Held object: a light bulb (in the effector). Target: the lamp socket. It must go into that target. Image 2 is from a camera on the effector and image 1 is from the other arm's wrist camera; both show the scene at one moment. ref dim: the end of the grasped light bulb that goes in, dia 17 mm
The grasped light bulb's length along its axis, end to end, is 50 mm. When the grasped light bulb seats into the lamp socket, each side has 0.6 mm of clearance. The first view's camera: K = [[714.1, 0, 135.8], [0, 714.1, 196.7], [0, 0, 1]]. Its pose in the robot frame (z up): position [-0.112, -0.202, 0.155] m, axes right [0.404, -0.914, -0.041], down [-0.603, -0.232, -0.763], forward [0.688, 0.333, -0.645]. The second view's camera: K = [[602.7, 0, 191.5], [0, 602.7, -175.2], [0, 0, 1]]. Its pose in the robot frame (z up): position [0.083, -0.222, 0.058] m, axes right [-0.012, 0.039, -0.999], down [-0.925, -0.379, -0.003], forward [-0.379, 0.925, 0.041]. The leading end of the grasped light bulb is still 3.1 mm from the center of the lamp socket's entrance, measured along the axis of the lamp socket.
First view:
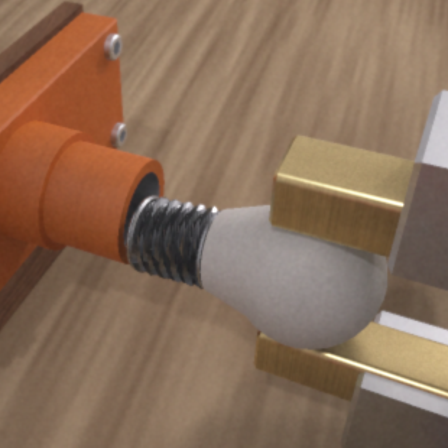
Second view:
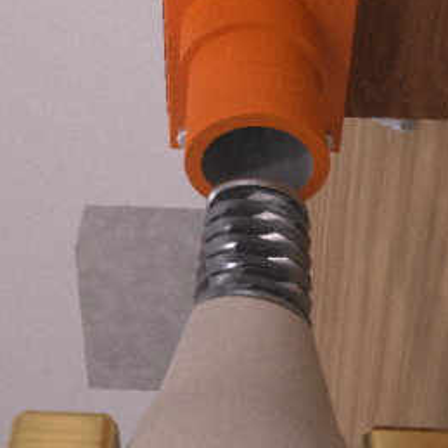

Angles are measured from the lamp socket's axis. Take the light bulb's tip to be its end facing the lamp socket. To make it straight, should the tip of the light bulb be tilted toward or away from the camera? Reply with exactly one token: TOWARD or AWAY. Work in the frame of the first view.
TOWARD

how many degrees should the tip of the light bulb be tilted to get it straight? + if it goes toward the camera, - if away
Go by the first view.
+6°

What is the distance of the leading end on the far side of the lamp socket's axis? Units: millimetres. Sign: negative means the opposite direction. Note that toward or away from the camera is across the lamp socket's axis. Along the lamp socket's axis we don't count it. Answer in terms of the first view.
-3.9

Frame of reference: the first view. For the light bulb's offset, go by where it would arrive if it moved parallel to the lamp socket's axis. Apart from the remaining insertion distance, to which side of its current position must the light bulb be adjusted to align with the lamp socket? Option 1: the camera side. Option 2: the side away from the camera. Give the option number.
2

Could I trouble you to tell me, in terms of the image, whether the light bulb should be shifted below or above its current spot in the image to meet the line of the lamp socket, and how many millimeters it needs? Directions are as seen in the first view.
Above, 4.1 mm

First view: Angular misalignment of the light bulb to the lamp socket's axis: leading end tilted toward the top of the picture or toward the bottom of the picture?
Down

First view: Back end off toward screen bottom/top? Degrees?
Toward screen top, 3°

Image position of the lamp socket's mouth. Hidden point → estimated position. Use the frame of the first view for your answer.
(142, 212)

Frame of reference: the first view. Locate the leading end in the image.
(144, 232)

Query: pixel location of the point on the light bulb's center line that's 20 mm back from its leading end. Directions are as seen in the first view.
(232, 253)

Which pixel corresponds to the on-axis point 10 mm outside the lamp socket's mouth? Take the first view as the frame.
(184, 224)

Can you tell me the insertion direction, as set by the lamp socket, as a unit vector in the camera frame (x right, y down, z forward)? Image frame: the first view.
[-0.90, -0.25, 0.35]

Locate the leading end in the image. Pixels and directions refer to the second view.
(257, 207)

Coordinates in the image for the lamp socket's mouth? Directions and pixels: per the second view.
(256, 165)

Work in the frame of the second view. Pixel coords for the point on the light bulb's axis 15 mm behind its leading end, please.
(251, 314)

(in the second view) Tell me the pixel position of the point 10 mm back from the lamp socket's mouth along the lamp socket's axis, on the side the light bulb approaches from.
(260, 228)

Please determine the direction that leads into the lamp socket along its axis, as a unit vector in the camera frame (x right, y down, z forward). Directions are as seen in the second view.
[0.04, -0.41, 0.91]

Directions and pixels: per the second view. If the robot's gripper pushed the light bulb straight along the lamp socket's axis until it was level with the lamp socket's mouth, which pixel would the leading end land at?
(256, 188)

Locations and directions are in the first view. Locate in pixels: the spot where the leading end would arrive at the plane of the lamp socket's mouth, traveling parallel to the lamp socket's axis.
(131, 228)
